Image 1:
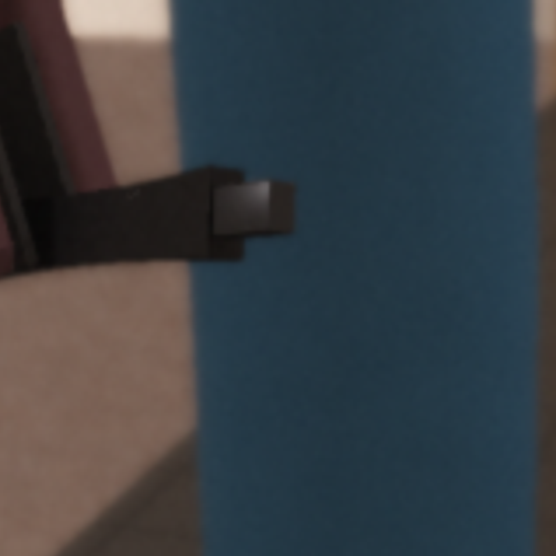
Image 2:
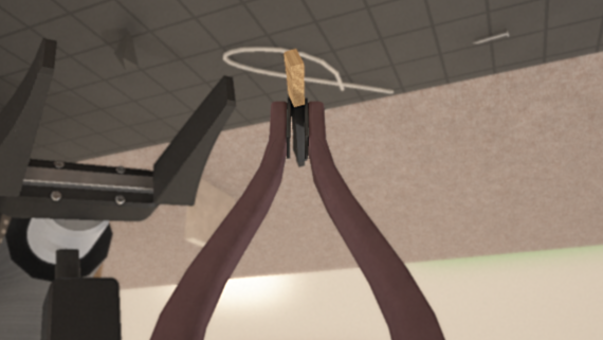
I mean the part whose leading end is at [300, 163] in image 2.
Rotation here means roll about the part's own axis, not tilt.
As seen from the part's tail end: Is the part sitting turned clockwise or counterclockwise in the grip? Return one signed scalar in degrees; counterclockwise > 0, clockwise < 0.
18
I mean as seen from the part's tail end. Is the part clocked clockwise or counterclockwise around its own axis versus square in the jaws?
Counterclockwise
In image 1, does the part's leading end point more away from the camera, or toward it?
Toward
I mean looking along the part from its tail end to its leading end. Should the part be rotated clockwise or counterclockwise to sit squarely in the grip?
Clockwise
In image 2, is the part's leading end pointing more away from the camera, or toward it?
Away
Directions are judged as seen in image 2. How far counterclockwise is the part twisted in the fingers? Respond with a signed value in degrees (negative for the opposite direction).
18
